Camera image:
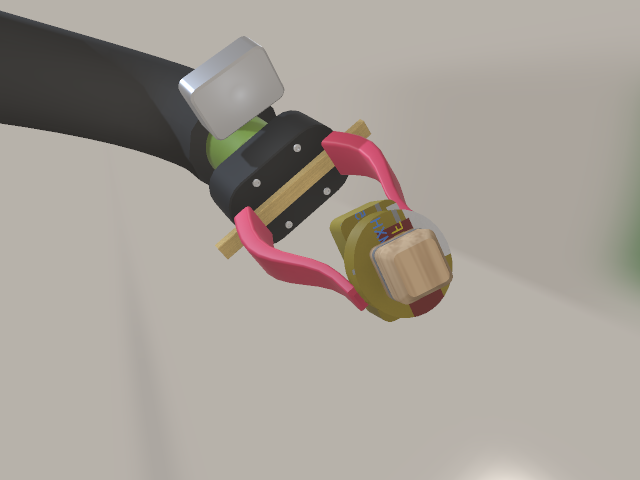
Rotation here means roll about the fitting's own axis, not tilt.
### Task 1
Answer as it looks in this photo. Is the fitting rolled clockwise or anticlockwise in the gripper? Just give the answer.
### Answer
Clockwise

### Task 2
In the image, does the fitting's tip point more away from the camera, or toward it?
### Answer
Toward

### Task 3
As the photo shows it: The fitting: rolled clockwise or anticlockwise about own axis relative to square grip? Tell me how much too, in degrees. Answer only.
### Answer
Clockwise, 16°

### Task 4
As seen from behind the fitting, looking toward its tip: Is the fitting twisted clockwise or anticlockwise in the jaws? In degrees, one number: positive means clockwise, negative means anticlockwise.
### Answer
-16
